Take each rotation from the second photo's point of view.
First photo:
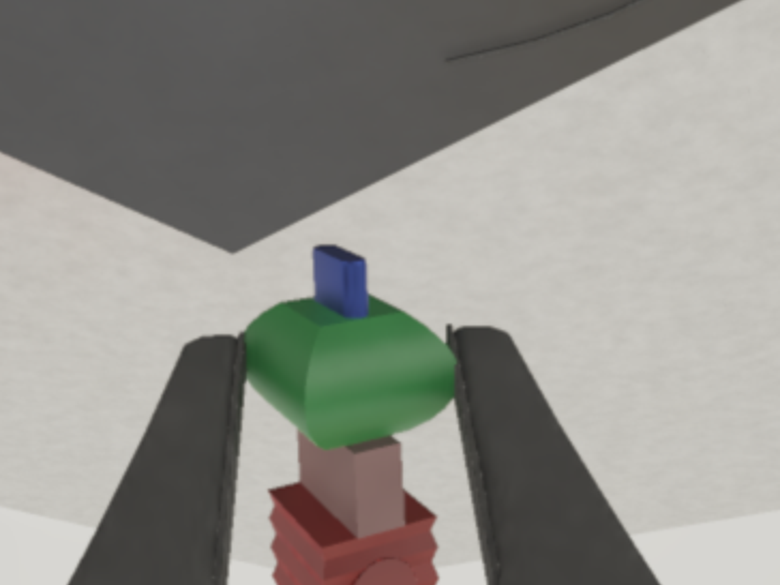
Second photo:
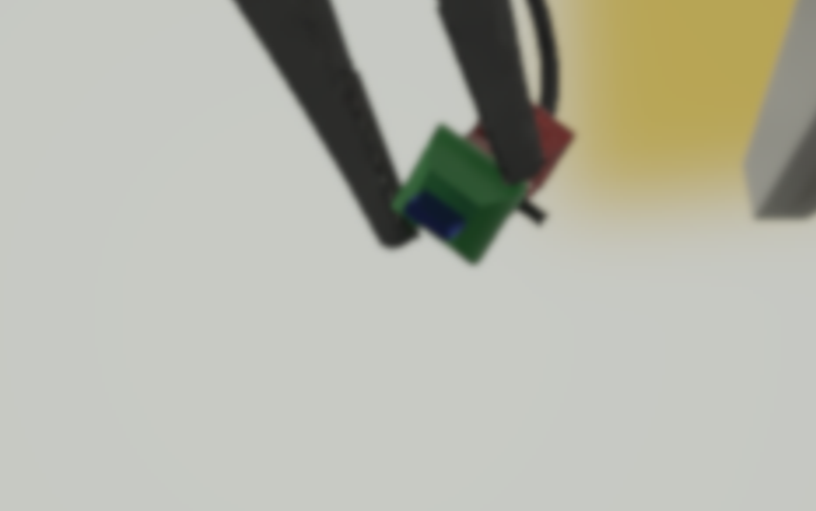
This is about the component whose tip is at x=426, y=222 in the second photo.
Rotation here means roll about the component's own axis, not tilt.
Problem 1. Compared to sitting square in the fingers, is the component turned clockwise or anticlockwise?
anticlockwise

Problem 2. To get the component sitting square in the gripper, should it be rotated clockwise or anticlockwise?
clockwise
